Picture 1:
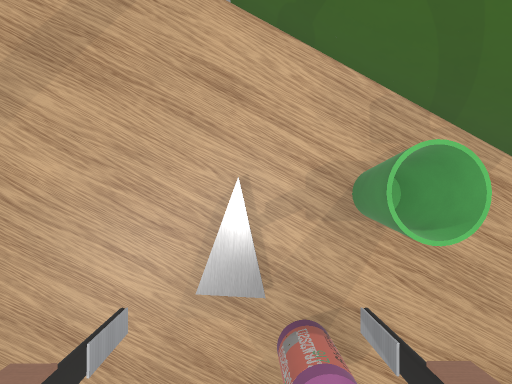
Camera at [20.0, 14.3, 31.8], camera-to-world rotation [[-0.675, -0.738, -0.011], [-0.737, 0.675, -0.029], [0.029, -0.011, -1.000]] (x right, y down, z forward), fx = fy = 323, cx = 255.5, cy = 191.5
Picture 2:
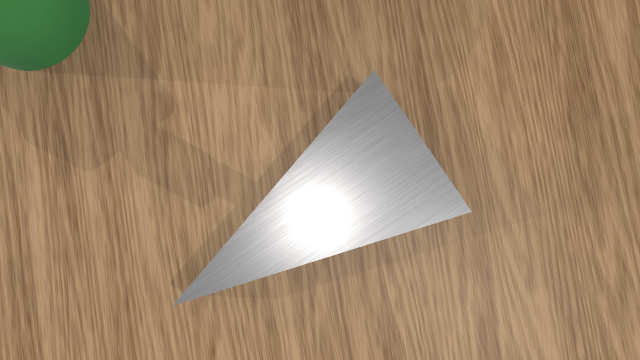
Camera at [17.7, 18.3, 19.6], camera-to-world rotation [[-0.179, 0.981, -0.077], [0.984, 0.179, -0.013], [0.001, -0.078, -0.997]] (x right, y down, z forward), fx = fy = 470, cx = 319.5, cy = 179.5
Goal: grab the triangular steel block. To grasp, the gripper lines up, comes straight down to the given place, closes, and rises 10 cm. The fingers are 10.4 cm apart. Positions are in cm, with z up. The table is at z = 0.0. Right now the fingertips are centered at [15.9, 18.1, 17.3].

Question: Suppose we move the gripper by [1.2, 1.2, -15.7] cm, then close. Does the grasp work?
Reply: Yes

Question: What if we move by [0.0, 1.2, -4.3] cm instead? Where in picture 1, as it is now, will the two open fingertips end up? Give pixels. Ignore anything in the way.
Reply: [140, 305] and [319, 305]

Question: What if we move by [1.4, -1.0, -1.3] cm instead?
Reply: [134, 274] and [347, 274]

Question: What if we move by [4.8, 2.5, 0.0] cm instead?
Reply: [11, 280] and [248, 280]
